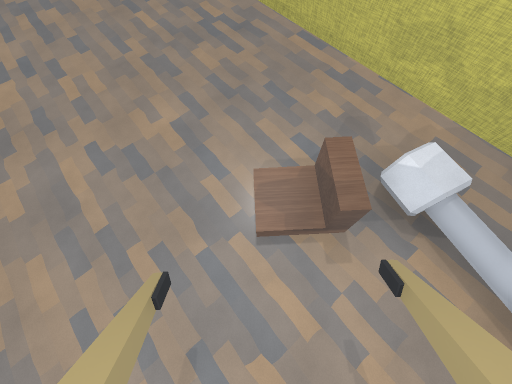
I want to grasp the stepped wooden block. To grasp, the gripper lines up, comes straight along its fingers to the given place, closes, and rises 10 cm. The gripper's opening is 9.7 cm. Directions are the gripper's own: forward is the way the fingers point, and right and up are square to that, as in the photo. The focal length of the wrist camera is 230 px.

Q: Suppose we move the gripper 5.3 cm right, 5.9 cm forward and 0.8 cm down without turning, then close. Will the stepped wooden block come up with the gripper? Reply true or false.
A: true

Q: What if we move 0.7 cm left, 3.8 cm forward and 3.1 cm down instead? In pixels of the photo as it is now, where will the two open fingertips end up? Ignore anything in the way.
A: [187, 269] and [331, 261]

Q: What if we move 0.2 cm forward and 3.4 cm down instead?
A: [184, 320] and [366, 311]

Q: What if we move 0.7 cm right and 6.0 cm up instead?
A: [154, 149] and [427, 133]
